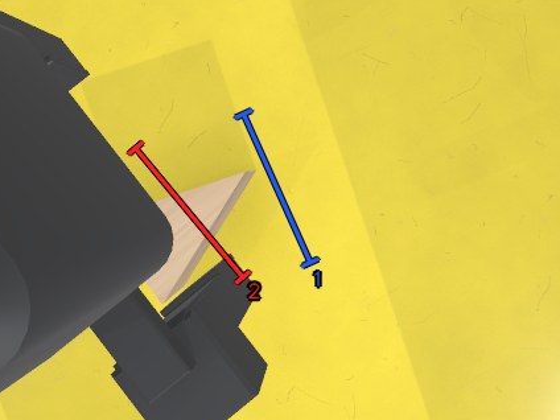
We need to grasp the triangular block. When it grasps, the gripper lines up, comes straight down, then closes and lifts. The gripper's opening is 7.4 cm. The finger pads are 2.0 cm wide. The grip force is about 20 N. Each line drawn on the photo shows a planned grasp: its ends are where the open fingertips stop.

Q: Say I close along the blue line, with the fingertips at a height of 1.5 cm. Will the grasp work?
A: Yes.
